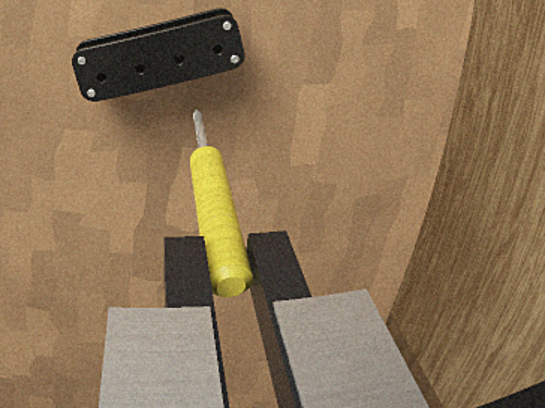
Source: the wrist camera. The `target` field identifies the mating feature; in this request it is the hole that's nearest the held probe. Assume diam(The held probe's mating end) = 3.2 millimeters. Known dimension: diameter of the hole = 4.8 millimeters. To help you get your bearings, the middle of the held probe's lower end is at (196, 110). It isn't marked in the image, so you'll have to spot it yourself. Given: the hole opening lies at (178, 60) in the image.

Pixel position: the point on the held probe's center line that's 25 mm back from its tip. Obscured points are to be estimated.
(201, 138)
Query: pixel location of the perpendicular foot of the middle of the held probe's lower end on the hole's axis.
(186, 109)
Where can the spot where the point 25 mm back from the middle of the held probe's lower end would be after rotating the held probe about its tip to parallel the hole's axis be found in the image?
(201, 138)
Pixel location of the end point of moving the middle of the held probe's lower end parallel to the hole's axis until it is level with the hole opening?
(186, 60)
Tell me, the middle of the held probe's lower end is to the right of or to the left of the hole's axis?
Right
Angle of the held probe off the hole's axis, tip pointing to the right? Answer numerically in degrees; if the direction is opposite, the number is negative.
0
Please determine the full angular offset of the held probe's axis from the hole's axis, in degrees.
0°
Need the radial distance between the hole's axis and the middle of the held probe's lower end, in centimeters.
0.37 cm
